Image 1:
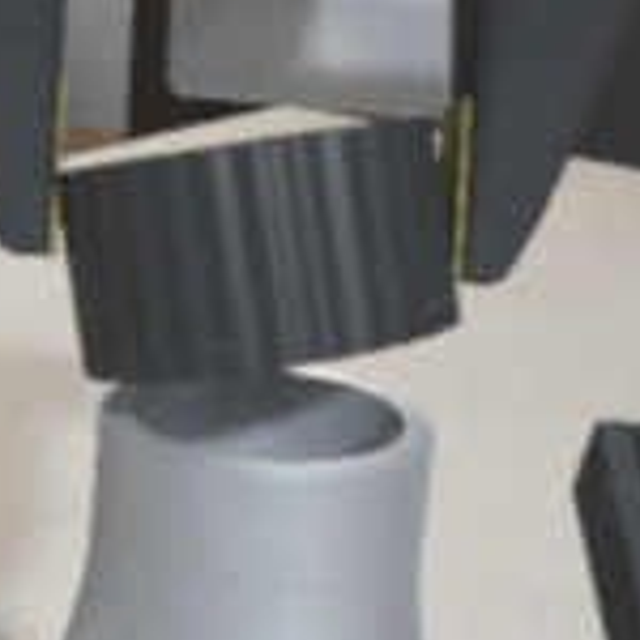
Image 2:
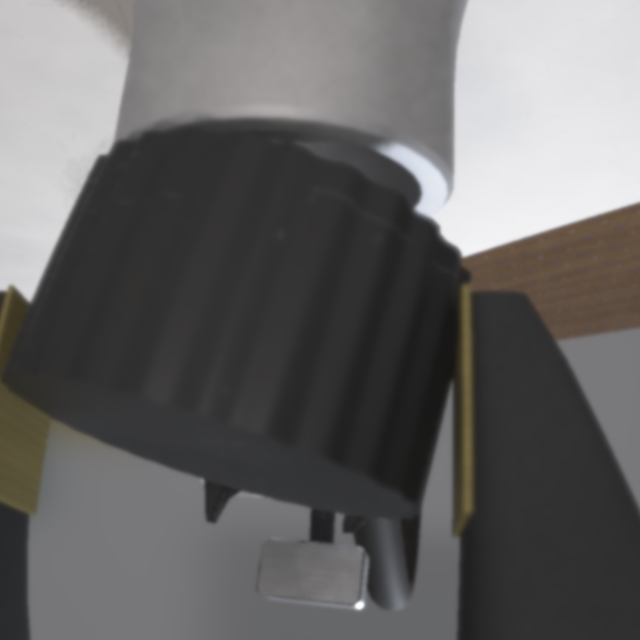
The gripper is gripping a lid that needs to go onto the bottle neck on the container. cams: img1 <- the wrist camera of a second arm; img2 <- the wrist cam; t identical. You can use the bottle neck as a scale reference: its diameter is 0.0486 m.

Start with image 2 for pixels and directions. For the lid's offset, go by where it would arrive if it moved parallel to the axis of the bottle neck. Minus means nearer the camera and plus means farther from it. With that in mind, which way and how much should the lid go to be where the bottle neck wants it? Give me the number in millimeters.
+1.4 mm
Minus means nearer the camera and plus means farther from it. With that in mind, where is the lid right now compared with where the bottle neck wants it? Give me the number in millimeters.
-1.4 mm
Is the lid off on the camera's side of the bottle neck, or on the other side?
the camera's side
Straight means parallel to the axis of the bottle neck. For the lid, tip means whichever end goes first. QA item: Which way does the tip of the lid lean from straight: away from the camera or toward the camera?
The tip leans 9° away from the camera.
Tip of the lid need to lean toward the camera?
Yes
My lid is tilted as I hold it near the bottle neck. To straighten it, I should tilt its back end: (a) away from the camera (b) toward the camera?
a
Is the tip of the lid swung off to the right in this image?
Yes.
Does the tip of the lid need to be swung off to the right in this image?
No.
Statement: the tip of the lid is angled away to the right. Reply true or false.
true
